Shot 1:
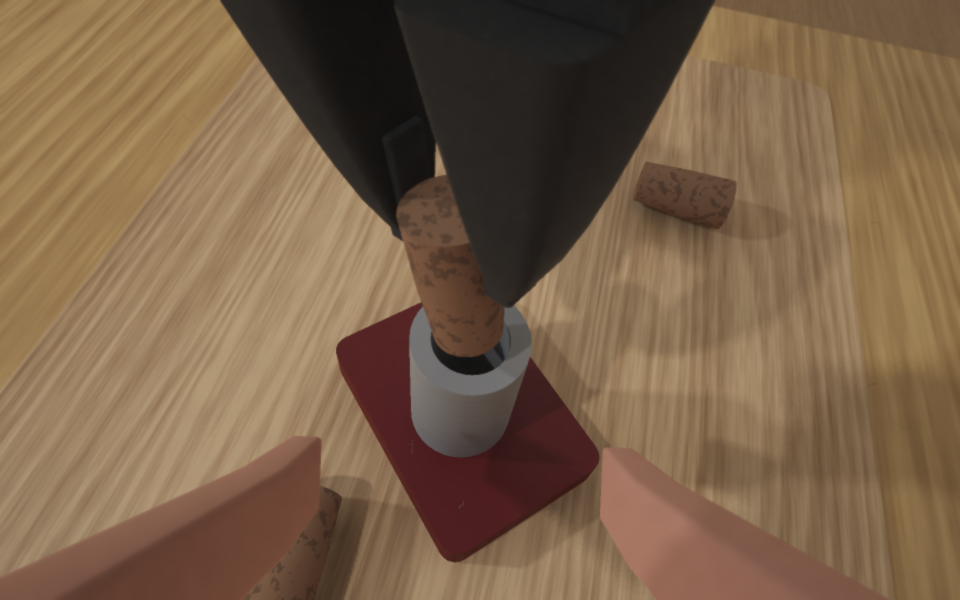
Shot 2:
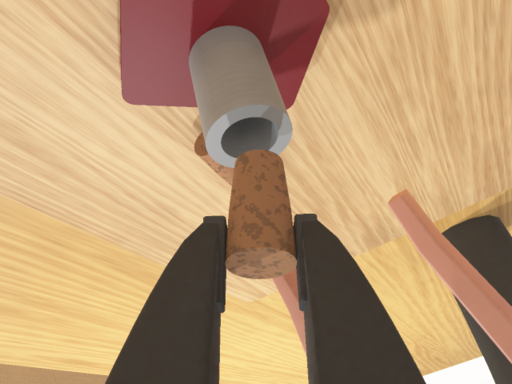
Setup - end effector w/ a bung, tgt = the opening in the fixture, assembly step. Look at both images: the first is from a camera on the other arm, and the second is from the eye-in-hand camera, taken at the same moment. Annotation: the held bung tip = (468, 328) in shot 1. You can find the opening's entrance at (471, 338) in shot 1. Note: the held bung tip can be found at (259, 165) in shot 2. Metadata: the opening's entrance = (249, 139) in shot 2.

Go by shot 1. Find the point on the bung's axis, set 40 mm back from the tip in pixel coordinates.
(451, 212)
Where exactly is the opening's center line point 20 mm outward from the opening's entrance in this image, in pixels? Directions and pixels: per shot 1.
(476, 299)
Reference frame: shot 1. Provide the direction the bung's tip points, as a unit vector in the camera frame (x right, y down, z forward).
[0.07, 0.65, 0.75]
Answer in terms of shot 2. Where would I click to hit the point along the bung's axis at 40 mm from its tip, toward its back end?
(261, 261)
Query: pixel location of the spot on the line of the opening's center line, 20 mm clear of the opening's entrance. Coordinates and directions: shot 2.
(261, 178)
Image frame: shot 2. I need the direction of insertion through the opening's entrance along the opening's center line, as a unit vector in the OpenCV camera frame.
[-0.22, -0.79, 0.57]
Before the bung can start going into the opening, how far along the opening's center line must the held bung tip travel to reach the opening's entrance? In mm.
11 mm
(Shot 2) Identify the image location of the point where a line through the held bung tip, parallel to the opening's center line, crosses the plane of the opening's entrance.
(252, 144)
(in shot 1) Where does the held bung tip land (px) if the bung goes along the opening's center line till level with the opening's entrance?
(465, 348)
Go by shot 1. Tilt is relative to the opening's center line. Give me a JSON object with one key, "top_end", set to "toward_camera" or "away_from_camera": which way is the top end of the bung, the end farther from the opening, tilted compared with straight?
{"top_end": "away_from_camera"}
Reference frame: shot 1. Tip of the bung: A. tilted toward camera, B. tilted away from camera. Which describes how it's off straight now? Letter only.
A
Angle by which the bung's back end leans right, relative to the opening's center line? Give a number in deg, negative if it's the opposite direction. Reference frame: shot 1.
-9.9
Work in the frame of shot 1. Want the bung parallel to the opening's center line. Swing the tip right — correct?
no
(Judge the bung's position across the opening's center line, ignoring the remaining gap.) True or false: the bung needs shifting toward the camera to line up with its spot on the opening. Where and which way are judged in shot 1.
False
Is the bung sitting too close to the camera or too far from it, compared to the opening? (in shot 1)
Too close
